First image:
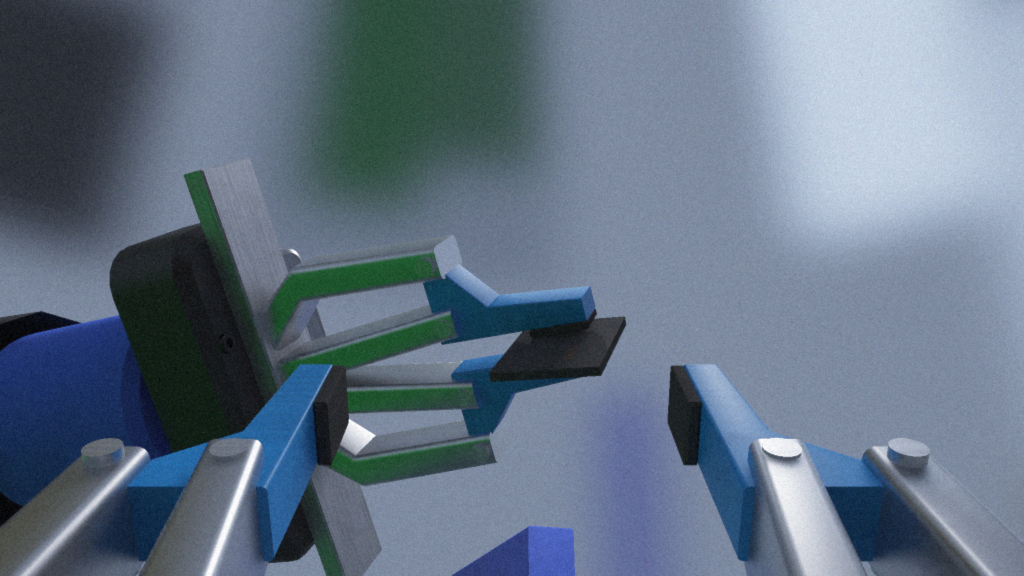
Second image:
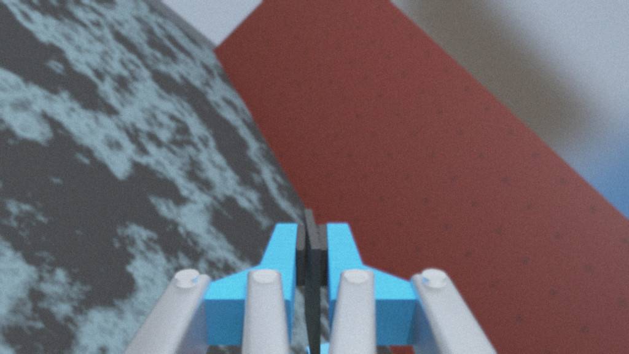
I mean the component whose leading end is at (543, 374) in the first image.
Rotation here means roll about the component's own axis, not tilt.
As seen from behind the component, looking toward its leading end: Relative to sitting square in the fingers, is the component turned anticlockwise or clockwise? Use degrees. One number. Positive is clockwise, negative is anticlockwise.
-5.5

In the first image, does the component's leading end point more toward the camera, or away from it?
Toward

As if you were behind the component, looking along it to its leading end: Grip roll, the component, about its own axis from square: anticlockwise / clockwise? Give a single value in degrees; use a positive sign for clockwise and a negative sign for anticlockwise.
-5.5
